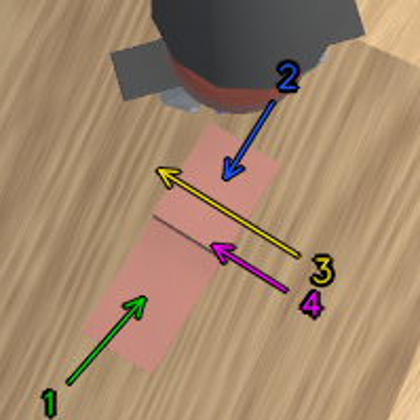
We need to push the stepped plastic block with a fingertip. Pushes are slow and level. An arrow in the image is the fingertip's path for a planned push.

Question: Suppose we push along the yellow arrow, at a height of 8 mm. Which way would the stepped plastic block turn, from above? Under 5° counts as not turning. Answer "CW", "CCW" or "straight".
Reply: CCW
